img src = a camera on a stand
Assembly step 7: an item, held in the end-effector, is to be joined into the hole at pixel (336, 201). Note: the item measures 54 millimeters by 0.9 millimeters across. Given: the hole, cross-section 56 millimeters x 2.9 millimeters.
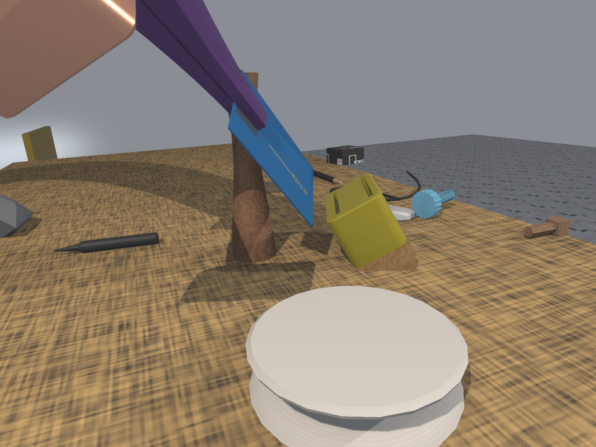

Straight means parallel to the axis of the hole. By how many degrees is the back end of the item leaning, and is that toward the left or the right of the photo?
5°, toward the left.
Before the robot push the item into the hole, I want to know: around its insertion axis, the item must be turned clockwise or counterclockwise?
Counterclockwise
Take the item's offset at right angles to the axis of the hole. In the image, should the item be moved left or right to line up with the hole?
Right
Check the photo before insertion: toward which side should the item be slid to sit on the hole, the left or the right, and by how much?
The right, 12 mm
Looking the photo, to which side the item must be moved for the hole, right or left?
Right
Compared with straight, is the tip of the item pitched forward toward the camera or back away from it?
The tip is pitched back away from the camera.
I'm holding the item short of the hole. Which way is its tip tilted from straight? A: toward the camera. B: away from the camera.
B
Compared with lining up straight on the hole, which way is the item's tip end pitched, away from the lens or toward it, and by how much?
Away from the lens, 28°
